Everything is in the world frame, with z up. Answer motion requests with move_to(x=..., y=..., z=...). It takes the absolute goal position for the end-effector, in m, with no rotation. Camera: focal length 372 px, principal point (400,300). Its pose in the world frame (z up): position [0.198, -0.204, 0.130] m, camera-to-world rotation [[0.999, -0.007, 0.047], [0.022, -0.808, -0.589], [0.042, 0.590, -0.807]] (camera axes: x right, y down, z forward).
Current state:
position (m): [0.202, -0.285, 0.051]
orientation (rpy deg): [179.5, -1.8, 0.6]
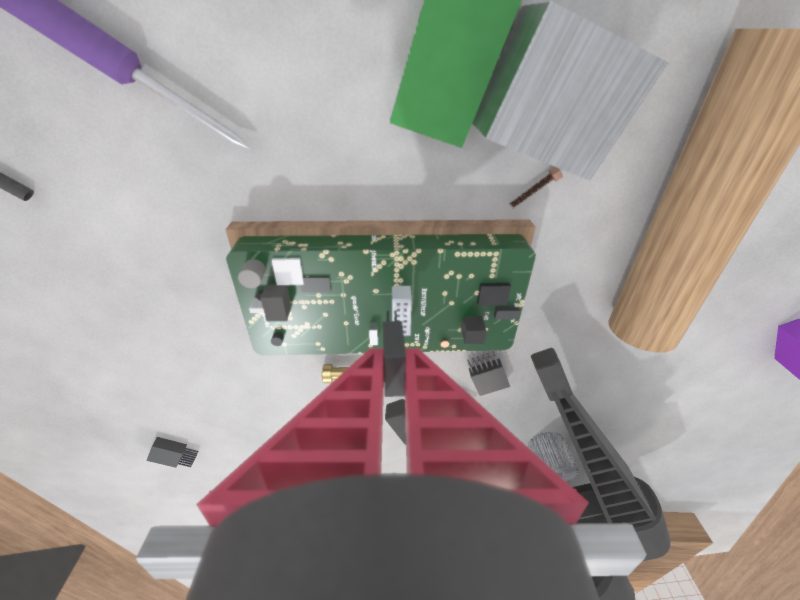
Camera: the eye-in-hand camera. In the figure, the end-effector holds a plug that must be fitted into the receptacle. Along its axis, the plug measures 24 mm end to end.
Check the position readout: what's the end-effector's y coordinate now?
-0.285

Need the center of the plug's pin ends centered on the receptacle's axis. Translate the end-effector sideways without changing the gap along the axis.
move_to(x=0.206, y=-0.287, z=0.051)

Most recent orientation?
[179.5, -1.8, 0.6]
